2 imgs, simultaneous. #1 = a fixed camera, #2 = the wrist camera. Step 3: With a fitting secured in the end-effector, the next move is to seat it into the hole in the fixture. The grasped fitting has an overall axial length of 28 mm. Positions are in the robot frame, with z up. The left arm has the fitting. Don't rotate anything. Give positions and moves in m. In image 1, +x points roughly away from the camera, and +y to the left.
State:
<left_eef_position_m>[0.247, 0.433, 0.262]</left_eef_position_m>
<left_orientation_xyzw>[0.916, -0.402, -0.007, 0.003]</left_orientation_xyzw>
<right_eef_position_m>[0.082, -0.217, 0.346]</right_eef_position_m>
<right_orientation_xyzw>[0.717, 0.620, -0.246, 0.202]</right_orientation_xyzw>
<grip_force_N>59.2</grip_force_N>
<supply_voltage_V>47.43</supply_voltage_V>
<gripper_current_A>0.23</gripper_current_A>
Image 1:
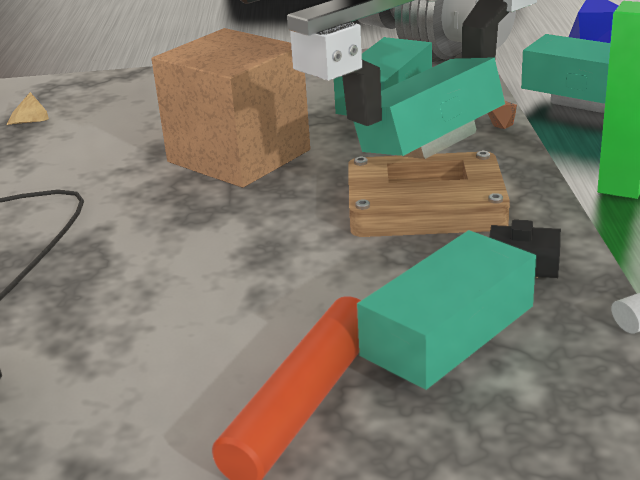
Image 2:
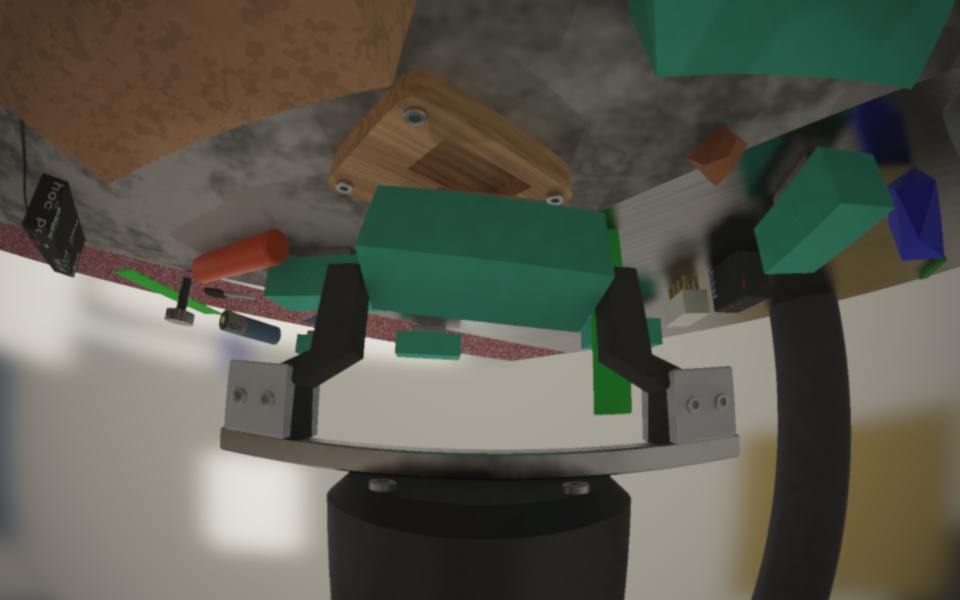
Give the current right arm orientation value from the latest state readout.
[0.717, 0.620, -0.246, 0.202]
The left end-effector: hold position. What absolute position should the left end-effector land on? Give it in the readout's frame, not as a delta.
[0.247, 0.433, 0.262]
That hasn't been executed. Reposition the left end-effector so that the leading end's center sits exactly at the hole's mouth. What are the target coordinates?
[0.245, 0.438, 0.251]
